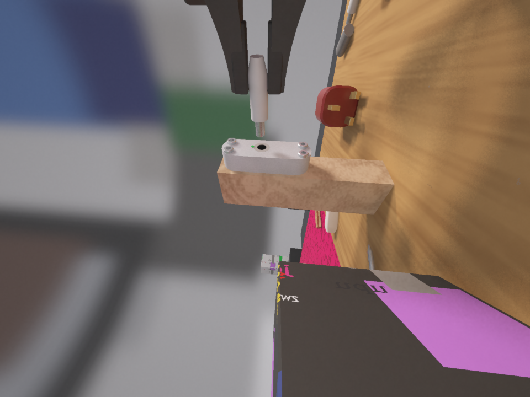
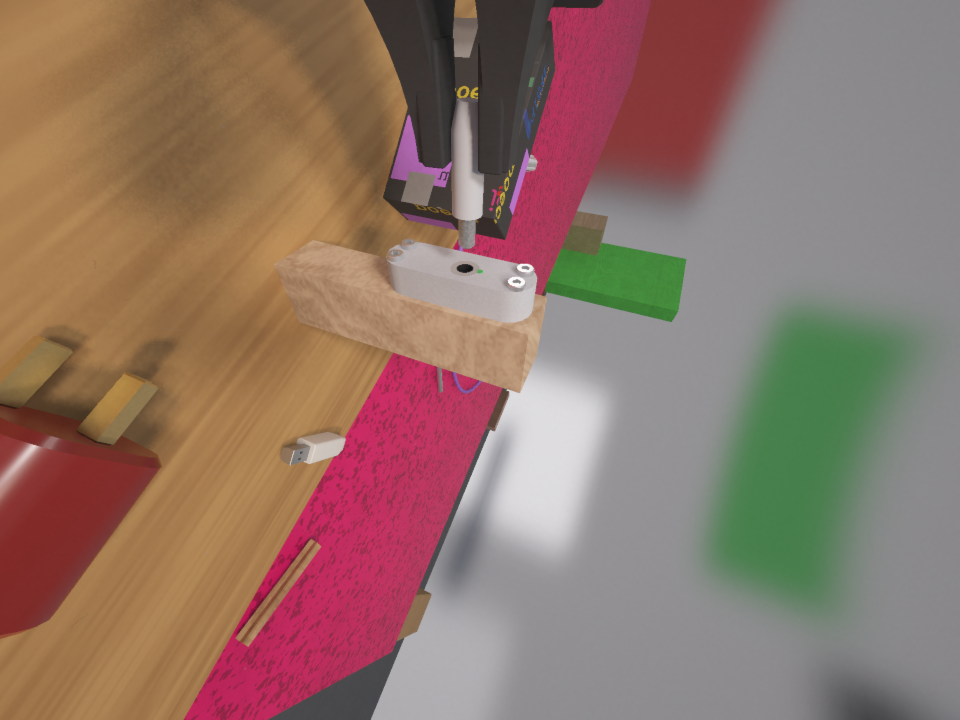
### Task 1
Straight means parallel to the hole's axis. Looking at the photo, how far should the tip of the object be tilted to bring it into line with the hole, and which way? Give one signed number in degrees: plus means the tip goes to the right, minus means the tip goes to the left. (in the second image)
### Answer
2°

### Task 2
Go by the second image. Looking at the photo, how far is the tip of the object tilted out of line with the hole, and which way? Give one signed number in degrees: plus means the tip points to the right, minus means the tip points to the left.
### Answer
-2°

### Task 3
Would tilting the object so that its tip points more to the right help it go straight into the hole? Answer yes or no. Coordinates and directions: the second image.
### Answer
yes

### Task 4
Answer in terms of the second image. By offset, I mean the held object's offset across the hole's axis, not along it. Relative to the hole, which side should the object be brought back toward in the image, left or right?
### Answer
Left

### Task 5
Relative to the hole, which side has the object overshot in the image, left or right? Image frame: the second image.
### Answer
Right
